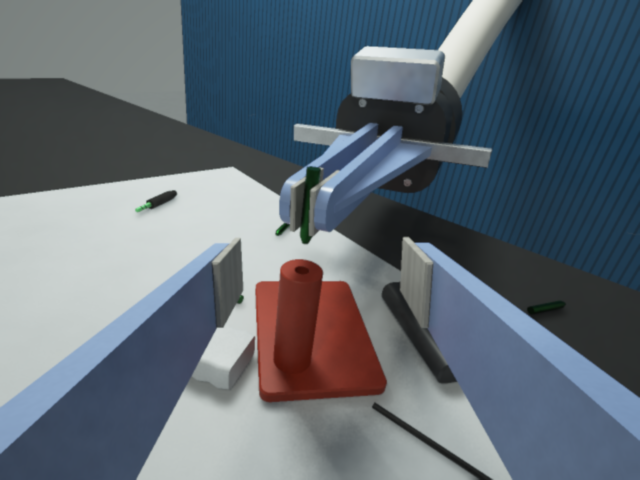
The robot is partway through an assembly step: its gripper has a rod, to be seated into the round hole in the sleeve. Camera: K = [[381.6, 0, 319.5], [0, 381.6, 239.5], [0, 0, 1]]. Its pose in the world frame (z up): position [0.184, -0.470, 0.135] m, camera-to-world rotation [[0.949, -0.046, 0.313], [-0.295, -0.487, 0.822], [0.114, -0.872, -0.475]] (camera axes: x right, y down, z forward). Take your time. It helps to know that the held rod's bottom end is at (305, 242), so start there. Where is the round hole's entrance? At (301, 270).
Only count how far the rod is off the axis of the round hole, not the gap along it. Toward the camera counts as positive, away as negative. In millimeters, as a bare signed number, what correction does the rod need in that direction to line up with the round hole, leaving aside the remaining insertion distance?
2
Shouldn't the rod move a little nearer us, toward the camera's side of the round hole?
Yes
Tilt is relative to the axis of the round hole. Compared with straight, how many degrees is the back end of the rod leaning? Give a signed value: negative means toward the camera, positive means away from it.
+3°
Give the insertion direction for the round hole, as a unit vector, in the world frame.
[0.00, 0.00, -1.00]
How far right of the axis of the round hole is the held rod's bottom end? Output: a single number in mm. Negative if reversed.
0
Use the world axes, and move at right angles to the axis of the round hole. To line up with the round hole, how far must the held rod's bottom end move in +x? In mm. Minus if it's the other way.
-1
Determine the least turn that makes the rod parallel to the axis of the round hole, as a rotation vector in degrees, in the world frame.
[3, -1, 0]
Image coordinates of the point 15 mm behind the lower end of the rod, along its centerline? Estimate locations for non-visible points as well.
(309, 206)
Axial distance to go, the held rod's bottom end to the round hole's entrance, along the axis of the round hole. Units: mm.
11 mm
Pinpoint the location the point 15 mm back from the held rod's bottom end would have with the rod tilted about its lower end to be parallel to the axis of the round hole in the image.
(309, 206)
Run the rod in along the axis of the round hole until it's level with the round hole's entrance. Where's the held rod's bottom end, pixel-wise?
(302, 267)
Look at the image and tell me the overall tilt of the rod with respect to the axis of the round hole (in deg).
3°
